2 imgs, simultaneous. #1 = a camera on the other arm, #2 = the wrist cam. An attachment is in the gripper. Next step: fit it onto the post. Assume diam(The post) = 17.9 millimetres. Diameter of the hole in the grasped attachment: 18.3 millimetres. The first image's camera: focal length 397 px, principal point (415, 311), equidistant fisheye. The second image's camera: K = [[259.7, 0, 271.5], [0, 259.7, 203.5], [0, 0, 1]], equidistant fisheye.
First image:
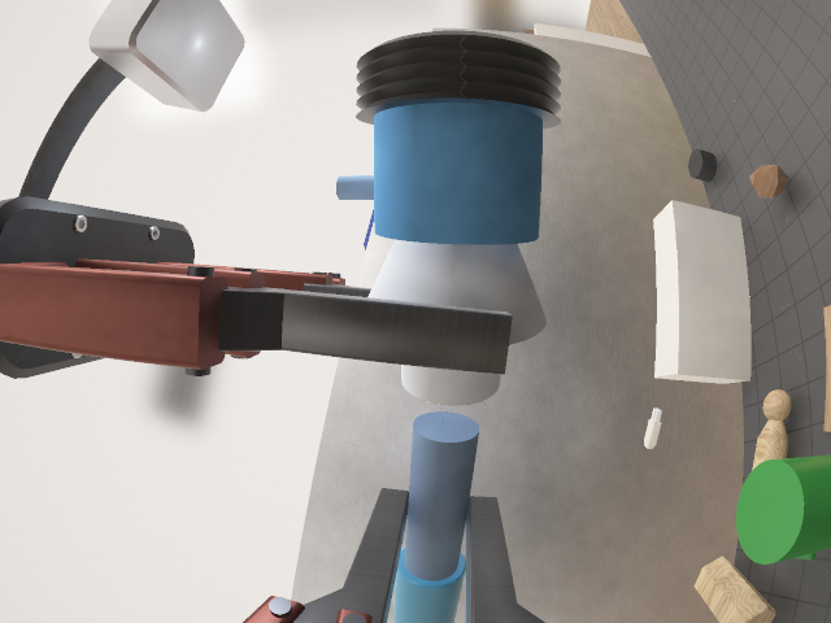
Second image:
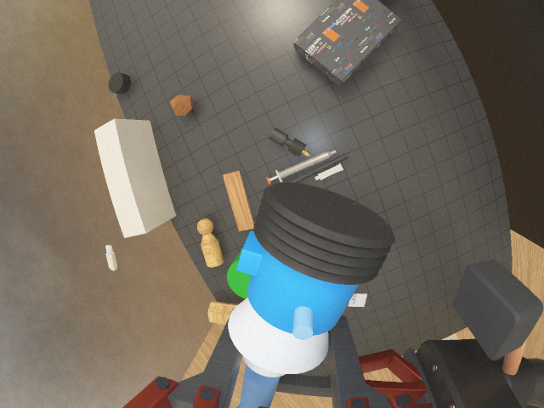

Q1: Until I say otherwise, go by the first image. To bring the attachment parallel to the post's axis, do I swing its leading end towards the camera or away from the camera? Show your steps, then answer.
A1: Leading end at (450, 380)
50 mm back along its center line: (457, 176)
If it were straight, that would be at (465, 178)
The difference has a component of 4.0 px towards the camera
At about 0.62 px/mm, that's 4.0 / 0.62 = 6.5 mm
Its tail end leans asin(6.5 / 50) = 7° that way, so its leading end points away from the camera
So: towards
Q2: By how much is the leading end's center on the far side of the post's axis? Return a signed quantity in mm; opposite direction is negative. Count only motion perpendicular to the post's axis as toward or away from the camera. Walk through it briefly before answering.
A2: The first image: leading end at (450, 380), post at (446, 425)
The second image: leading end at (268, 355), post at (262, 371)
Let g be the gap along the axis, d the offset away from the first image's camera, and s the offset to the right in the first image
s ≈ 0.1 mm
In the first image it looks 11.7 mm out along the axis: 0.89 g + 0.46 d = 11.7
In the second image it looks 0.8 mm across the axis (right is positive): -1.0 d - 0.03 s = 0.8
Solving: g = 13.6 mm, d = -0.8 mm
So: -0.8
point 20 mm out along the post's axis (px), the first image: (452, 355)
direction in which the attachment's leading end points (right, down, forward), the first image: [-0.01, 0.95, 0.32]
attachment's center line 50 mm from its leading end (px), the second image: (306, 273)
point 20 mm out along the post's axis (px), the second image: (268, 346)
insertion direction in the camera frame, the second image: [-0.15, 0.94, 0.29]
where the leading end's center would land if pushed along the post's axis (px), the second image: (264, 371)
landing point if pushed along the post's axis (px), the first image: (446, 427)
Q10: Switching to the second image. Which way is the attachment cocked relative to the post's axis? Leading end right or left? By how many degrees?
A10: left, 8°
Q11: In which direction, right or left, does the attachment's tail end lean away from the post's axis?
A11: right
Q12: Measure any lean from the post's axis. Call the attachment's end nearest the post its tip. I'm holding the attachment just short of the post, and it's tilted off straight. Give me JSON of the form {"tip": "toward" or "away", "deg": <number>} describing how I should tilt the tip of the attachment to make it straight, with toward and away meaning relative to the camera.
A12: {"tip": "toward", "deg": 2}
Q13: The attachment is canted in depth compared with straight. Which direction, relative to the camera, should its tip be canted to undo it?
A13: Toward the camera
